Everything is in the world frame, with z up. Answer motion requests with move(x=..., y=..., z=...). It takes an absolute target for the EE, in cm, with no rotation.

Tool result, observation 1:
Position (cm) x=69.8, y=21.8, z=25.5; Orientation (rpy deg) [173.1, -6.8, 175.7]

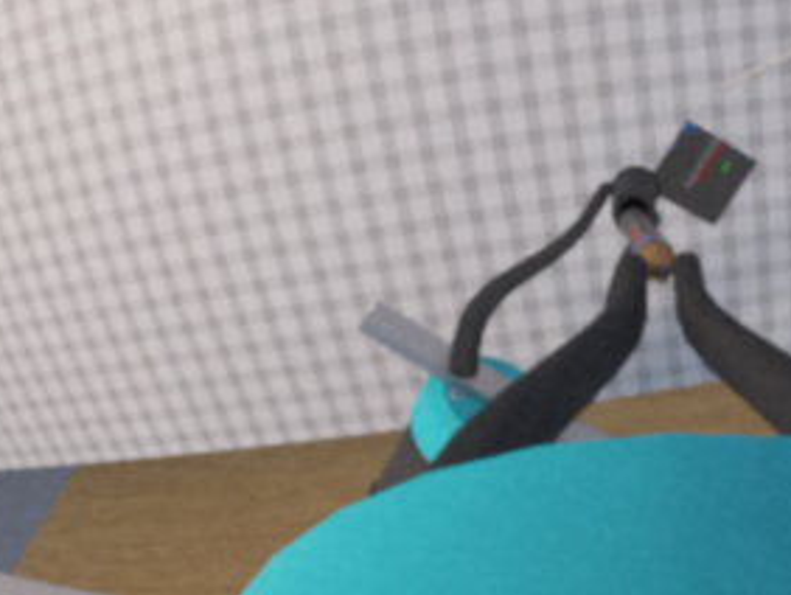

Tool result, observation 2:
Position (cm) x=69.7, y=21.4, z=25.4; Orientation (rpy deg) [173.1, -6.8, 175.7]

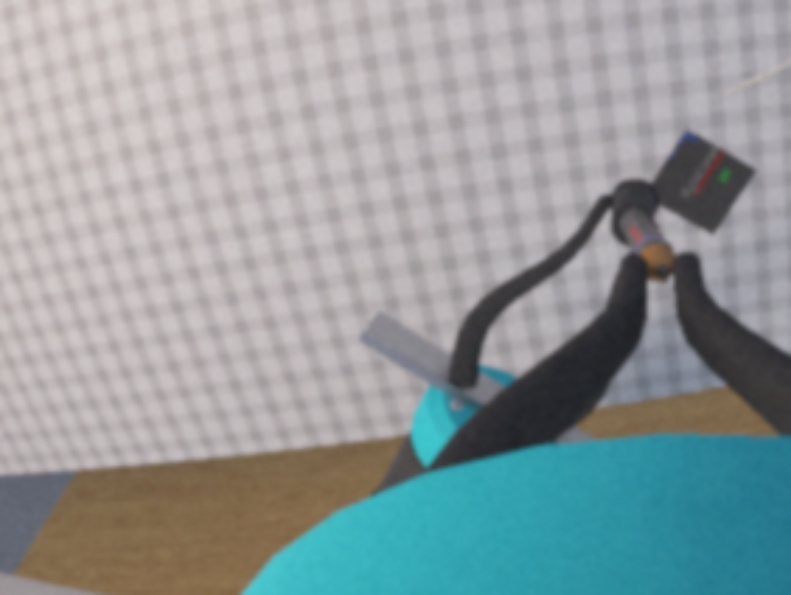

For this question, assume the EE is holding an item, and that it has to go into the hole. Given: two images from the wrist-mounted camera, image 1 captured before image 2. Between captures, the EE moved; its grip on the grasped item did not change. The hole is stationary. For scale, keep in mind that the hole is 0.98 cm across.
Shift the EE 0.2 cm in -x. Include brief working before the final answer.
Now at x=69.7, y=21.4, z=25.4
Move by x=-0.2, y=0.0, z=0.0
x: 69.7 - 0.2 = 69.5
y: 21.4 + 0.0 = 21.4
z: 25.4 + 0.0 = 25.4
=> move(x=69.5, y=21.4, z=25.4)

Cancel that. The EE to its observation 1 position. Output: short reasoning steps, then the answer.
Now at x=69.7, y=21.4, z=25.4
Move by x=0.1, y=0.4, z=0.1
x: 69.7 + 0.1 = 69.8
y: 21.4 + 0.4 = 21.8
z: 25.4 + 0.1 = 25.5
=> move(x=69.8, y=21.8, z=25.5)
